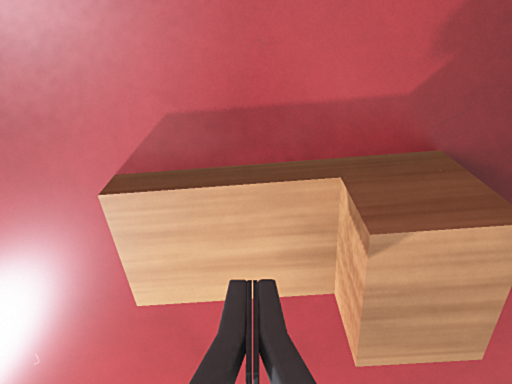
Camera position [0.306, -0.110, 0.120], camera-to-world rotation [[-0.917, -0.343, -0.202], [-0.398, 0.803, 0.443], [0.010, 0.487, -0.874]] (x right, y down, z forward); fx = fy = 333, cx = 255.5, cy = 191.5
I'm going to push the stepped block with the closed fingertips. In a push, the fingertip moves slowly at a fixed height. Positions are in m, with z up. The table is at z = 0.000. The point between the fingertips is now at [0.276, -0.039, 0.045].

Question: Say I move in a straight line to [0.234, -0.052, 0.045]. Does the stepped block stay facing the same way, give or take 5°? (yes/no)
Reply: yes

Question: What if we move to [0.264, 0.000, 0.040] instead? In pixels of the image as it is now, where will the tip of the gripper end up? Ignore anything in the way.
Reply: [240, 359]

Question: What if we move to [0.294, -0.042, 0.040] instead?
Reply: [201, 258]

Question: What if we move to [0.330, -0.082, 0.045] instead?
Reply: [102, 88]

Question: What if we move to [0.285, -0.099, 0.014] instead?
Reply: [301, 75]
